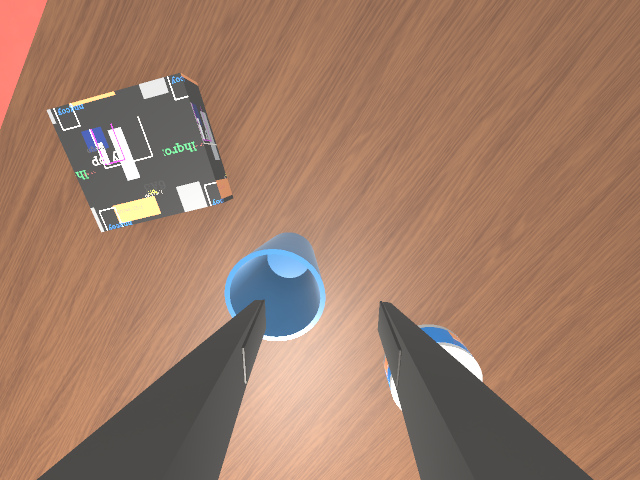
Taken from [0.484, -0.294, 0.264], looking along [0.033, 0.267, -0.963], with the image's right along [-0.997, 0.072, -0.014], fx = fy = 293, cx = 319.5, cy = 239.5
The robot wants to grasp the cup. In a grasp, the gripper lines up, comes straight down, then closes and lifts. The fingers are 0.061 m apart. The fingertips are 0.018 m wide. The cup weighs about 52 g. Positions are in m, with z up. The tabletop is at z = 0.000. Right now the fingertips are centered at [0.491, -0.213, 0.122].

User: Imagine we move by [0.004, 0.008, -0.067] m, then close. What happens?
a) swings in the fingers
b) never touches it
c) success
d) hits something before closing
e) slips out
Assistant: c

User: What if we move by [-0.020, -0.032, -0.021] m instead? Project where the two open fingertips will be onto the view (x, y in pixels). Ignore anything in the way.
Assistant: [299, 244] and [405, 245]

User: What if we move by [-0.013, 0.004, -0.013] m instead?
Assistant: [293, 307] and [397, 309]

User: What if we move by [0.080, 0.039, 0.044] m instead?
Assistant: [76, 455] and [214, 458]

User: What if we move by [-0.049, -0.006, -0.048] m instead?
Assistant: [349, 266] and [437, 267]

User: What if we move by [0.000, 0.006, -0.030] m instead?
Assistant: [275, 298] and [370, 300]

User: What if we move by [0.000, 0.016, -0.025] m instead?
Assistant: [276, 315] and [371, 317]

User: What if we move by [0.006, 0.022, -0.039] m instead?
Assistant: [271, 313] and [359, 315]

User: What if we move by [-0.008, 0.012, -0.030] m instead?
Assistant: [289, 305] and [383, 306]
